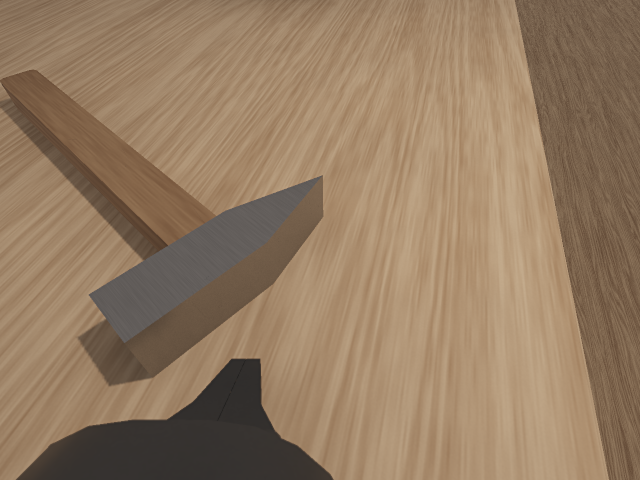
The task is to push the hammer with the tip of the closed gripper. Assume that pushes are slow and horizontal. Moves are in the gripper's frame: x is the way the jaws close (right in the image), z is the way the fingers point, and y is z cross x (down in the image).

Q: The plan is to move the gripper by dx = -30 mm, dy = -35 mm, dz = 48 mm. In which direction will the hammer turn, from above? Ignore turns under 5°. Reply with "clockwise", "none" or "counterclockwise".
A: none

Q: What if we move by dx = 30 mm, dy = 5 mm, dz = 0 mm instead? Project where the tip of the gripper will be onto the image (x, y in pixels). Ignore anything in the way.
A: (333, 389)
